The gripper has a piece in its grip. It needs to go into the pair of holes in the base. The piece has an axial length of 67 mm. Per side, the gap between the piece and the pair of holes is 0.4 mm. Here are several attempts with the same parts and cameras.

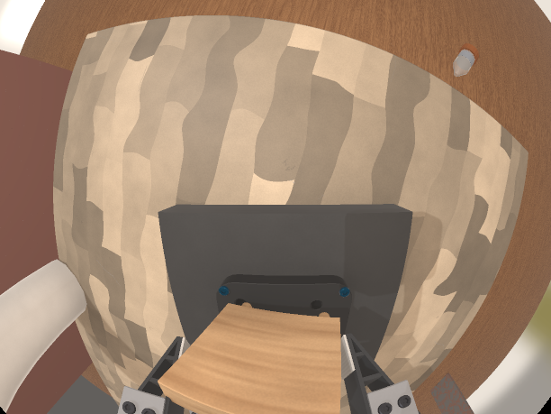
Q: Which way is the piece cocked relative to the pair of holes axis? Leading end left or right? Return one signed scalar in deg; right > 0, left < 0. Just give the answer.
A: 10
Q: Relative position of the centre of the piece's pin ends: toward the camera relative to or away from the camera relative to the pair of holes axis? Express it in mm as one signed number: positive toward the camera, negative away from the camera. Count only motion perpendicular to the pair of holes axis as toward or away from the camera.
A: -1
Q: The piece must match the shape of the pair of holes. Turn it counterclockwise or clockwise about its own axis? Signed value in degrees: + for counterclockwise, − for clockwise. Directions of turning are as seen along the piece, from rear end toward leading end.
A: 1
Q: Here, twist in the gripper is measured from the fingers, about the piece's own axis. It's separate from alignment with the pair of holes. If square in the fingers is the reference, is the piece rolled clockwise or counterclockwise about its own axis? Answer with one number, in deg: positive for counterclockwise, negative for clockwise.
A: -1
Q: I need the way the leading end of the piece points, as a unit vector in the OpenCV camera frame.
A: [0.25, -0.08, 0.97]

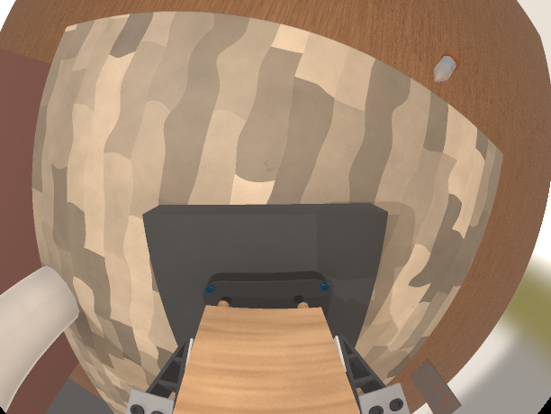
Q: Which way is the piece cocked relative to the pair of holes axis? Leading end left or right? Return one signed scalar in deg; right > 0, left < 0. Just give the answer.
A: 0
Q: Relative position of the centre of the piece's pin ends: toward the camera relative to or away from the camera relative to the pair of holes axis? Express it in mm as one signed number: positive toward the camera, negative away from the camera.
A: 5
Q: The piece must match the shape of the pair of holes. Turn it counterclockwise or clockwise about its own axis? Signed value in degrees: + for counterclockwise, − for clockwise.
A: 3
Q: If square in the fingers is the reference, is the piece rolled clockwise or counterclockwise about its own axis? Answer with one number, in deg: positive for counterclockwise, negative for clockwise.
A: -3
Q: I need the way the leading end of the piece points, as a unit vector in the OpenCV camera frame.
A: [-0.05, -0.20, 0.98]

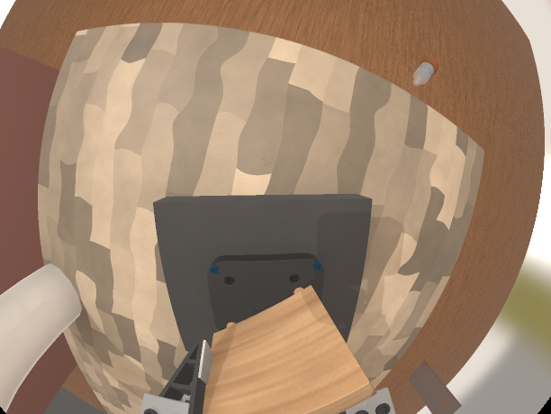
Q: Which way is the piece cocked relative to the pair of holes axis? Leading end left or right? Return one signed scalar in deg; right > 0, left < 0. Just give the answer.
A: -2
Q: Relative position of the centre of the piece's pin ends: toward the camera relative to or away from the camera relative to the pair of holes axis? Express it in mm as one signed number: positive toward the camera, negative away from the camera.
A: -3
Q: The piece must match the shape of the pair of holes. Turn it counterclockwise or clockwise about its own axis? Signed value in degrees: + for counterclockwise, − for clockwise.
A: -29
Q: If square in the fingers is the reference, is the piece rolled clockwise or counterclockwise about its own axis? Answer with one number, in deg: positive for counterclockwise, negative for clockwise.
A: 30
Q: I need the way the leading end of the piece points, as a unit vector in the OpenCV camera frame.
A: [-0.12, -0.11, 0.99]

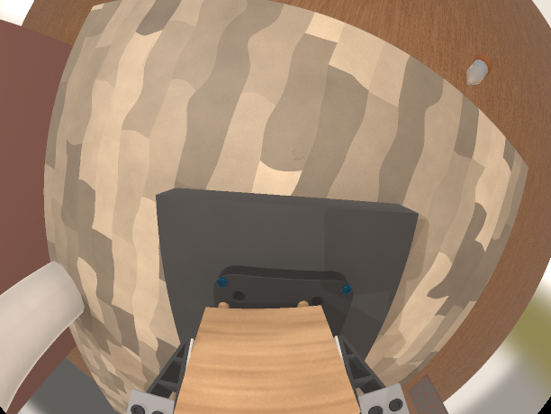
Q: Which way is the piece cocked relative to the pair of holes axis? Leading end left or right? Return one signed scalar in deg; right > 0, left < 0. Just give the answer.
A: -5
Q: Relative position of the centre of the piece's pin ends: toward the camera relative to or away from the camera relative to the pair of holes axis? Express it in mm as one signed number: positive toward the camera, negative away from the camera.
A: -3
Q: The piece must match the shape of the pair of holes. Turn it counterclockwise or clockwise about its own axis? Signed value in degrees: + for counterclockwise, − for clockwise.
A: -4
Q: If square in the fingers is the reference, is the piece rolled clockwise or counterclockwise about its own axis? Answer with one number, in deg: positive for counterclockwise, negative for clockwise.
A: 0
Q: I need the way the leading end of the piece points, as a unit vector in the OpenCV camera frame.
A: [-0.05, -0.20, 0.98]

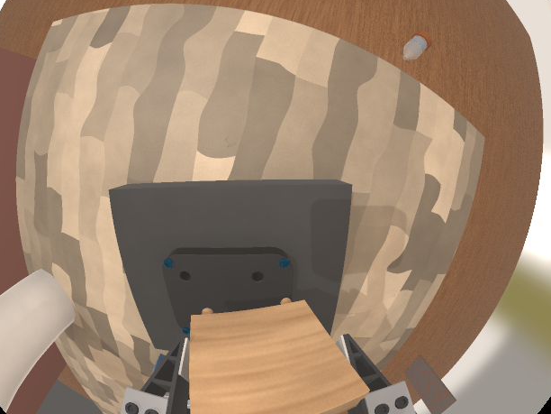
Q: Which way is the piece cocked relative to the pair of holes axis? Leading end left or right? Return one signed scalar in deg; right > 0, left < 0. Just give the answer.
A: -10
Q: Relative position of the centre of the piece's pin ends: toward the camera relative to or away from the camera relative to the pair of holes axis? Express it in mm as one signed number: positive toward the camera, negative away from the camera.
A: -8
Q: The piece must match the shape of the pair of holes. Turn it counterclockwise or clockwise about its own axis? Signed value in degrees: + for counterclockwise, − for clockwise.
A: 0
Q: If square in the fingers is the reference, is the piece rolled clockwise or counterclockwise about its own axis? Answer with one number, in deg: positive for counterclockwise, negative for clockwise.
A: 0
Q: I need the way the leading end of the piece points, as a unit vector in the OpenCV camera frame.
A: [-0.27, -0.19, 0.95]

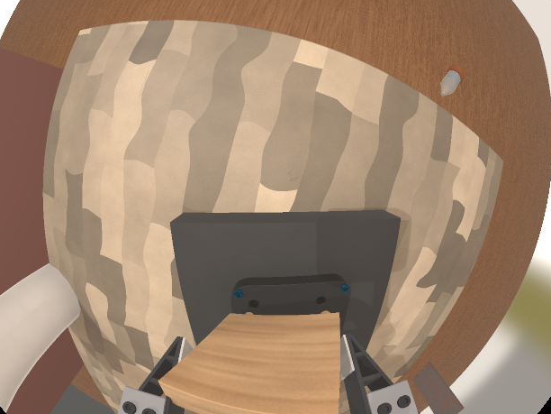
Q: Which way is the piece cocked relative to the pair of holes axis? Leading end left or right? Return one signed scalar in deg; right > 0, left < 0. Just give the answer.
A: 16
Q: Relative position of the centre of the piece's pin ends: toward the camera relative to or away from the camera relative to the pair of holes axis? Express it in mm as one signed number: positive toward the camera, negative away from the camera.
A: 5
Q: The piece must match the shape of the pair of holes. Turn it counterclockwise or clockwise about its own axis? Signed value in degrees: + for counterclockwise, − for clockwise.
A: -9
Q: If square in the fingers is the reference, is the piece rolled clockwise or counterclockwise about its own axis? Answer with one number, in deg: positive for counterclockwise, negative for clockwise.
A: 8
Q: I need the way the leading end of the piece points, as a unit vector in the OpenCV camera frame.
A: [0.27, 0.02, 0.96]

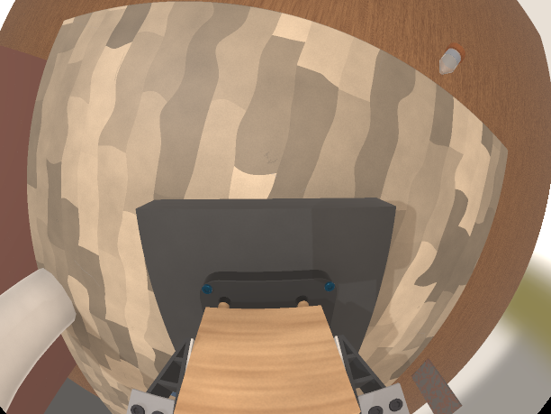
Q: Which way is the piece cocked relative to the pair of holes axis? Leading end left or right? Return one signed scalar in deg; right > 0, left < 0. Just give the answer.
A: 0
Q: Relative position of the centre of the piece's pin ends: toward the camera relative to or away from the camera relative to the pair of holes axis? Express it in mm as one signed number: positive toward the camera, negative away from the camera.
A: 0
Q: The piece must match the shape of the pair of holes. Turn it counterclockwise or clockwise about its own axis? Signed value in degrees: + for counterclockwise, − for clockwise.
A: 0
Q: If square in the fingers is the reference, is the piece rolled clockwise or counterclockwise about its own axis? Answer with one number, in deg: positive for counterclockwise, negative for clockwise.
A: 0
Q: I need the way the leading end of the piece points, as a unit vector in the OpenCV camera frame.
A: [-0.05, -0.20, 0.98]

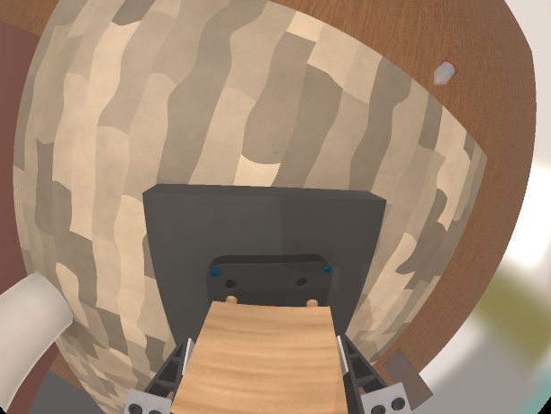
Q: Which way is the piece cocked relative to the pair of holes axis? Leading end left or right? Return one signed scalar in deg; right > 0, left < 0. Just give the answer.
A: 13
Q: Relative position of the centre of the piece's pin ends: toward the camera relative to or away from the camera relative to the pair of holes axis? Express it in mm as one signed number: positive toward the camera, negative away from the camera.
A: 0
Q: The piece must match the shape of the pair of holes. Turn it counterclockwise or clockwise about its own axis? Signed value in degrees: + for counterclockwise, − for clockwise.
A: -4
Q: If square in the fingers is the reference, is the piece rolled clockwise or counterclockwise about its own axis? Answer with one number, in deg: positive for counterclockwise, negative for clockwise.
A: 0
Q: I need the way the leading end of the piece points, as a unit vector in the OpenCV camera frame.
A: [0.07, -0.30, 0.95]
